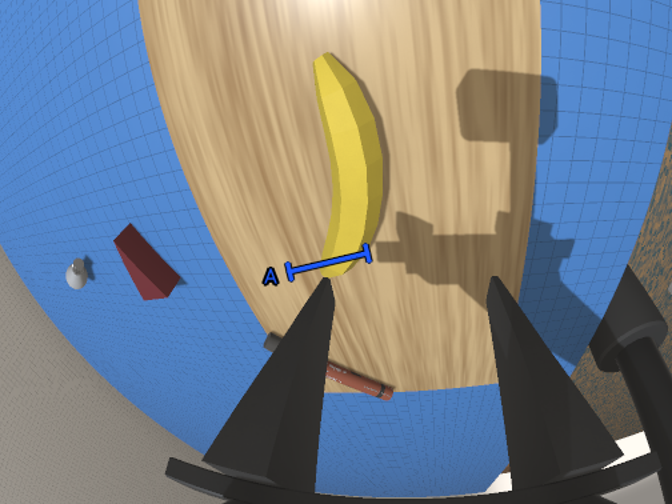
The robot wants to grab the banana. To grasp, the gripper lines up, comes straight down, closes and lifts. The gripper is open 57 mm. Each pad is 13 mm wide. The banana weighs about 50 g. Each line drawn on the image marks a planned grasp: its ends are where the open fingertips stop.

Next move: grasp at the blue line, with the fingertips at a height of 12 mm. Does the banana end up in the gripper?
No
